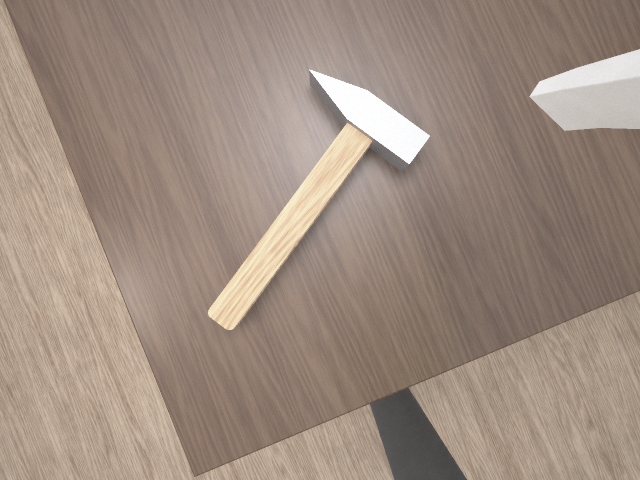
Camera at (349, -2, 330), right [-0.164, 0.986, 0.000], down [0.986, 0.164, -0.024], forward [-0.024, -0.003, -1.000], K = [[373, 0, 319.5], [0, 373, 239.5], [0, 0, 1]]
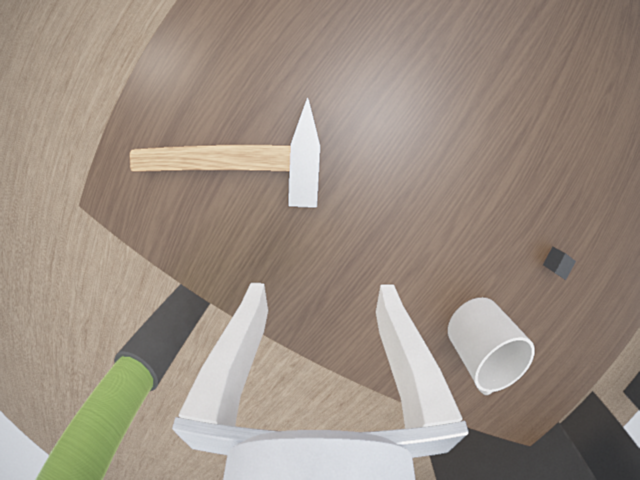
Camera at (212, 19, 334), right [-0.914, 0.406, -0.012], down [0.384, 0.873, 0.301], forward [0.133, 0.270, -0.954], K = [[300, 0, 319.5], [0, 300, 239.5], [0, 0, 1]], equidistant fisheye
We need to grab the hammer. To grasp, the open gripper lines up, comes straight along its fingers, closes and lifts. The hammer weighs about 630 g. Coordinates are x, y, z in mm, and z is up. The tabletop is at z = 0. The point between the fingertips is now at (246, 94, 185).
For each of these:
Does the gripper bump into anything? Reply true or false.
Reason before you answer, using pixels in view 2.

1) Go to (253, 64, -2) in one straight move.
Path of the gripper's tip: (322, 299) to (306, 199)
Height above the table: 185 mm to -2 mm
After 185 mm, a finger hits the table at (335, 209).
Answer: true
